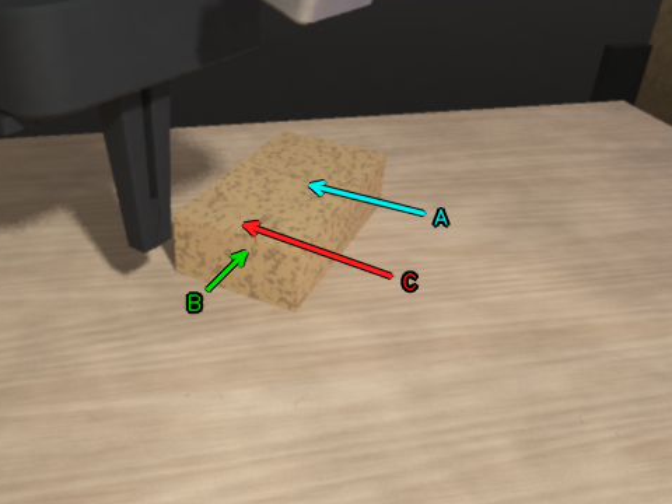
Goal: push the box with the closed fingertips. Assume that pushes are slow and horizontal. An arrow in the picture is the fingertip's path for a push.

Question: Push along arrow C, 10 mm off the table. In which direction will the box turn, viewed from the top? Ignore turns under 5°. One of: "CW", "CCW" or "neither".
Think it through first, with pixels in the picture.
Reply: The push goes from (390, 276) to (245, 224).
In the picture, it goes mostly left.
The center of mass is at (287, 209). Projected to the push's height, it's at (287, 221).
The push's line passes below the center of mass.
Pushing left, below the center of mass, turns it clockwise.
Answer: CW
